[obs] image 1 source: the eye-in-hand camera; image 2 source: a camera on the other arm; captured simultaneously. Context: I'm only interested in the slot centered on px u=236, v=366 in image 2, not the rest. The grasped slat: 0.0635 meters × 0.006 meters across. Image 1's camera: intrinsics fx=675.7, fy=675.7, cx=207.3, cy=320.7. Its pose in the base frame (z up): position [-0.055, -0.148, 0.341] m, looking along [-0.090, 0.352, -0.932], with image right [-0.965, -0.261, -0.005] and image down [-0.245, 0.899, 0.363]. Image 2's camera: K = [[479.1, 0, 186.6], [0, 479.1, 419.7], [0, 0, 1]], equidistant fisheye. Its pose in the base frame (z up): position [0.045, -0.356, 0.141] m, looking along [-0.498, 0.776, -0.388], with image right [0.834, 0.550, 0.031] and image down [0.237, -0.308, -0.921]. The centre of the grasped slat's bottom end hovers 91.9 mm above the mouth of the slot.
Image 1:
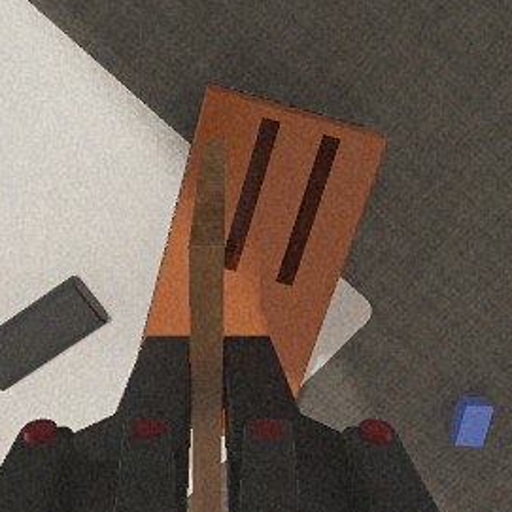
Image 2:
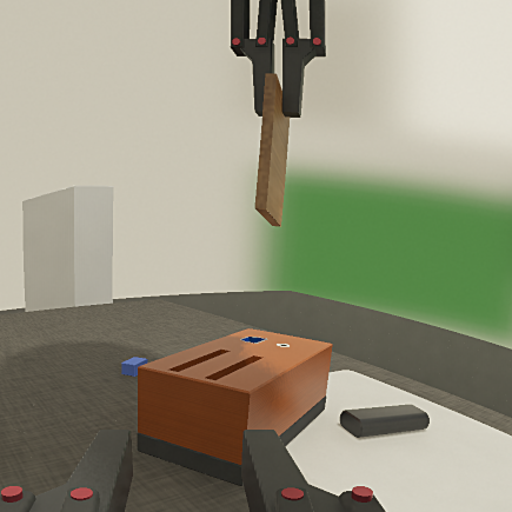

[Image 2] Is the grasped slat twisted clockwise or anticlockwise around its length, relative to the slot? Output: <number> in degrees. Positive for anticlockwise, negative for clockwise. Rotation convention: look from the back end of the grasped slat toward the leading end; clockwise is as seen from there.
15
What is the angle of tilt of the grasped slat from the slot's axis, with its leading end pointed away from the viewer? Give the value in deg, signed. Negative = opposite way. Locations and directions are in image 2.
-6
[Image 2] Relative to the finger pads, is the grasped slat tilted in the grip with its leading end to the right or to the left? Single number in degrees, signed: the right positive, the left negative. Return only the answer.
-1
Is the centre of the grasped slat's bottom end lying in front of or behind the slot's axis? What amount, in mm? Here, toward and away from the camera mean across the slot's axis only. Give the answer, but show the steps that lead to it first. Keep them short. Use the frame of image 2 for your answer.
Leading end at [269, 218], slot at [236, 366]
Gap along the axis ≈ 91.9 mm
Pushed straight in, it lands at [259, 371]
Its miss has a component of 2.5 px toward the viewer
Scale that way ≈ 0.45 px/mm
Offset = 2.5 / 0.45 = 5.6 mm
=> 5.6 mm in front
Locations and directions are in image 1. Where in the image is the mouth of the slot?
[248, 197]
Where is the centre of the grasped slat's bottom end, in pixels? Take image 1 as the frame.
[214, 248]
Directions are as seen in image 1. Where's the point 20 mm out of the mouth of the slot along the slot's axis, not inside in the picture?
[251, 207]
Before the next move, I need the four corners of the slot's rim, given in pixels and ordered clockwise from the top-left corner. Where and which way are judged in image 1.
[262, 116], [280, 122], [236, 271], [219, 267]
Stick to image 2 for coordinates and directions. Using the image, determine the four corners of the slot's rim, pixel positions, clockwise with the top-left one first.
[203, 377], [253, 355], [263, 357], [215, 380]
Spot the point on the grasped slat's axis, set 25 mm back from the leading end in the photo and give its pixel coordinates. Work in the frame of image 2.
[272, 177]
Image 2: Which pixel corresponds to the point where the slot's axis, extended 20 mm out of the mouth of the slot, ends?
[238, 335]
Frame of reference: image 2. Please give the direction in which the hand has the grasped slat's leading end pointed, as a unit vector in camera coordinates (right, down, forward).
[-0.09, 0.95, 0.29]
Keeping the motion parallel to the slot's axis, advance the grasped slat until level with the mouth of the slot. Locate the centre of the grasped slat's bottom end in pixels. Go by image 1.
[213, 190]
